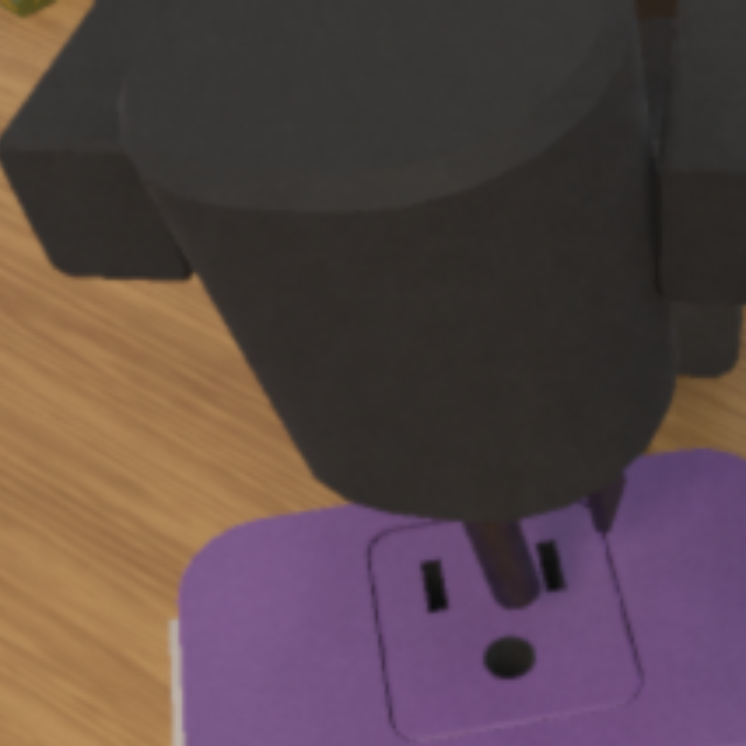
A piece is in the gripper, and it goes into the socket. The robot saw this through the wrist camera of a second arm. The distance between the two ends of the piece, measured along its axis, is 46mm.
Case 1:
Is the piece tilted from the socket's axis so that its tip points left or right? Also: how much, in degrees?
Right, 8°
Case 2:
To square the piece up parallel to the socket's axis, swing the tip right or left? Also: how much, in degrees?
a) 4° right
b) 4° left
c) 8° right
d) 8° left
d
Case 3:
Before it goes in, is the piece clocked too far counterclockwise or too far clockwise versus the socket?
clockwise
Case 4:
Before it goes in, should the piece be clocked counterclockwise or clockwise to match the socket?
counterclockwise
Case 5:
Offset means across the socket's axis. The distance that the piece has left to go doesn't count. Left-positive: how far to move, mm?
5 mm
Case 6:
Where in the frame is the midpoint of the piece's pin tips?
(535, 543)
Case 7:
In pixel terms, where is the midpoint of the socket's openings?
(500, 613)
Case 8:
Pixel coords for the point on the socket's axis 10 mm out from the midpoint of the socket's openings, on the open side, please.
(489, 548)
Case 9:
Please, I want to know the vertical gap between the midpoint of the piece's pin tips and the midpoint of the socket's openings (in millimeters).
10 mm
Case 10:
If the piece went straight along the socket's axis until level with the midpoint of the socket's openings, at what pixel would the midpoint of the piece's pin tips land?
(543, 610)
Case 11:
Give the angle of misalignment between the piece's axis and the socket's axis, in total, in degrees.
8°
